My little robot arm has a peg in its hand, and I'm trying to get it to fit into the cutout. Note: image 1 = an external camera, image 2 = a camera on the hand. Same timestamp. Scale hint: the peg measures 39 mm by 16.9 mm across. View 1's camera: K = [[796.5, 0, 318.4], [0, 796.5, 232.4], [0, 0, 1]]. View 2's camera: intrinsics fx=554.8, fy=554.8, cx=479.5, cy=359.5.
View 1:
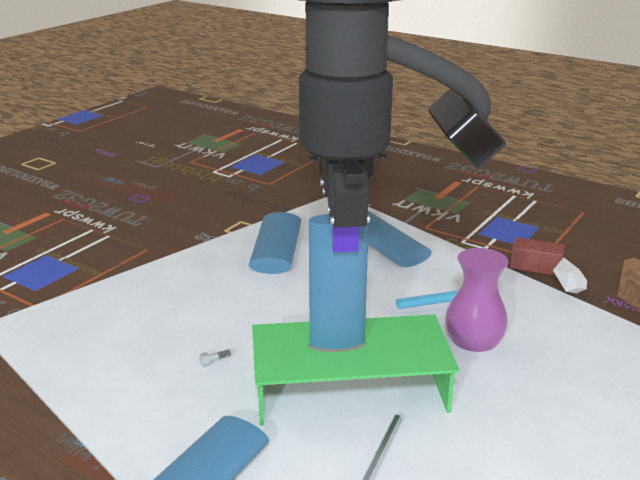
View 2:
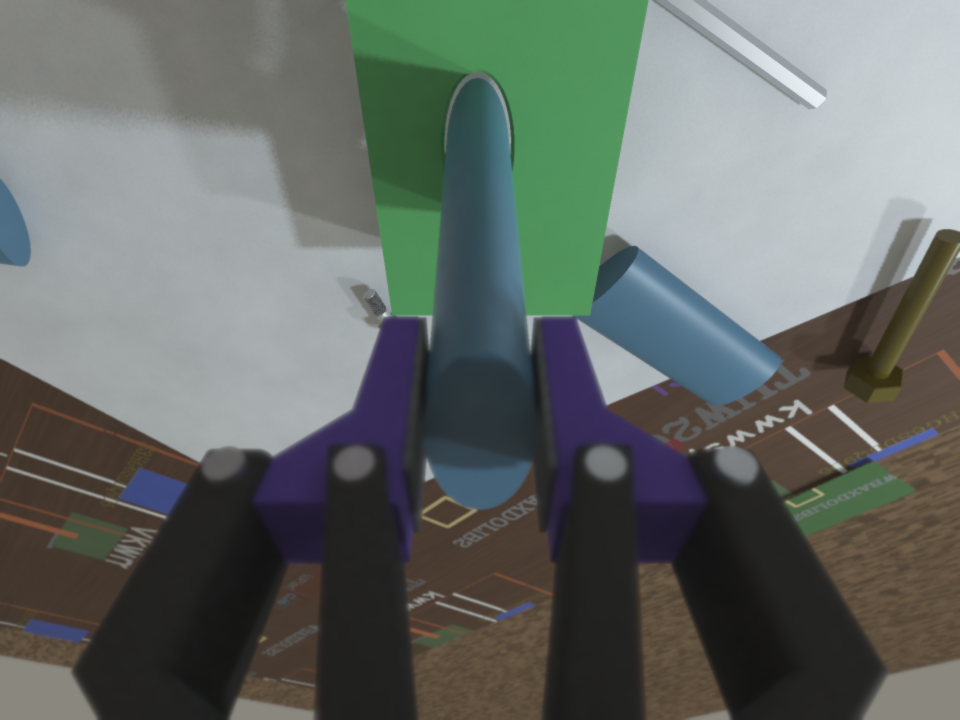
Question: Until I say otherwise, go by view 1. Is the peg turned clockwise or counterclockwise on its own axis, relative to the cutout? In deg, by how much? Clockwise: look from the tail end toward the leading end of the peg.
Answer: 0.0°

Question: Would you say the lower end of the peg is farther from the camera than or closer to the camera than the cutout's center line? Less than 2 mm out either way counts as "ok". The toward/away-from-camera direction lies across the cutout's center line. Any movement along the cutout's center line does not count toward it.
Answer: ok

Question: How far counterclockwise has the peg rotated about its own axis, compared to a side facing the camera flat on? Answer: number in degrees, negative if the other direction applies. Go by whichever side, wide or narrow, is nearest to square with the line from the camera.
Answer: 7.5

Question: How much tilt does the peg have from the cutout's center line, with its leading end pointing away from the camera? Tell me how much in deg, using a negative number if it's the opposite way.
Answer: 0.4
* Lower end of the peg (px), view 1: x=337, y=342
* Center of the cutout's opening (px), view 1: x=337, y=343
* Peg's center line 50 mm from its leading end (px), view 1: x=338, y=280
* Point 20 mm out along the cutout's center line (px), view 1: x=337, y=319
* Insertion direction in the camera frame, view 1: [0.00, 0.89, 0.45]
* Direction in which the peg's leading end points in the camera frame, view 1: [0.00, 0.89, 0.46]
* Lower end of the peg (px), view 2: x=477, y=154
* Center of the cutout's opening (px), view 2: x=477, y=152
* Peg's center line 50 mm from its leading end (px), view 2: x=478, y=263
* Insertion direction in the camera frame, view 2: [0.00, -0.71, 0.70]
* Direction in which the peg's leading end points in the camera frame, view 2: [-0.01, -0.71, 0.70]
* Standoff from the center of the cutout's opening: 1 mm
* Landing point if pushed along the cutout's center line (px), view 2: x=477, y=152
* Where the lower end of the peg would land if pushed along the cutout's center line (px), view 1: x=337, y=343
